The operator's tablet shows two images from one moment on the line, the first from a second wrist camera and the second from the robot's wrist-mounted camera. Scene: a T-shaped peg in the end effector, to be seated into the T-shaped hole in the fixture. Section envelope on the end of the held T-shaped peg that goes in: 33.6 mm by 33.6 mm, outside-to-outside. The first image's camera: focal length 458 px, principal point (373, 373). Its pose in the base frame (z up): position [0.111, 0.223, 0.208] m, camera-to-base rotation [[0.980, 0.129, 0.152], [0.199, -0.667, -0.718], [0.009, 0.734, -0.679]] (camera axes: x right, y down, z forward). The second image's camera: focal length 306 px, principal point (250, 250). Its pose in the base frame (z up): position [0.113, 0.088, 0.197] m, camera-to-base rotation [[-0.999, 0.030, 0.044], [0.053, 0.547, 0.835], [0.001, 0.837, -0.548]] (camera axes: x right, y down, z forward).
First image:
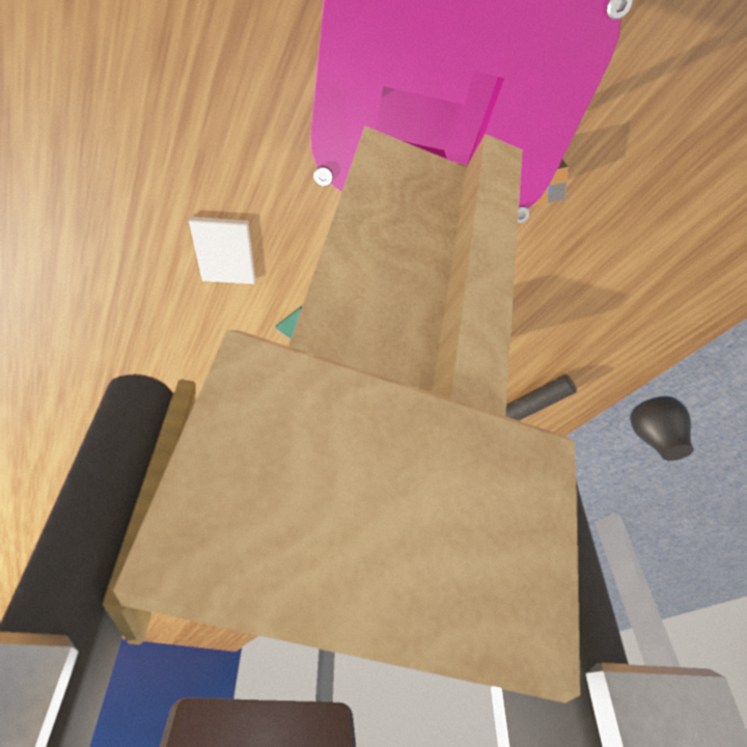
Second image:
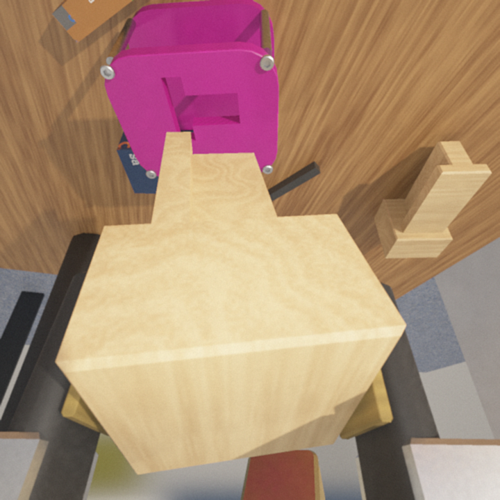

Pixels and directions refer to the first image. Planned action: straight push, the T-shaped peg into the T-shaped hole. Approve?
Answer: Not yet. Tilt the T-shaped peg's rear end 15° right and 9° closer to the camera, pivoting on its tip. Roll it 6° counterclockwise, as seen from its rear end. Shift the T-shaped peg 5.2 mm right and 4.5 mm farther from the camera. Then guide it straight in.
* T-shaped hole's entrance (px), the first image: (431, 127)
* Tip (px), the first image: (422, 178)
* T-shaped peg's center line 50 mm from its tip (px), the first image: (384, 348)
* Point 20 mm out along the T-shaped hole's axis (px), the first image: (437, 153)
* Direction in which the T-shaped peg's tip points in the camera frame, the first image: [0.20, -0.85, 0.48]
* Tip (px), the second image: (213, 170)
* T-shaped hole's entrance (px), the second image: (204, 110)
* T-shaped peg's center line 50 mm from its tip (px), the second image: (221, 246)
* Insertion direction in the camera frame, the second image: [0.00, -0.84, 0.55]
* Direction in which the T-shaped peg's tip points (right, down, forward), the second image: [-0.14, -0.65, 0.75]
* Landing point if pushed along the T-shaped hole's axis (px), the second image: (218, 112)
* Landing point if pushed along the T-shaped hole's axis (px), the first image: (411, 118)

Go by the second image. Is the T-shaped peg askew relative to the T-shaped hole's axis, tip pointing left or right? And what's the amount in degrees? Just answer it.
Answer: Left, 5°

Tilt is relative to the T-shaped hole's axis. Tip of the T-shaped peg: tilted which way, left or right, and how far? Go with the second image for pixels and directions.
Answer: 5° to the left

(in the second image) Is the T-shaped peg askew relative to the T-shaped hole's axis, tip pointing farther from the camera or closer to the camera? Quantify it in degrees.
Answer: Farther, 17°
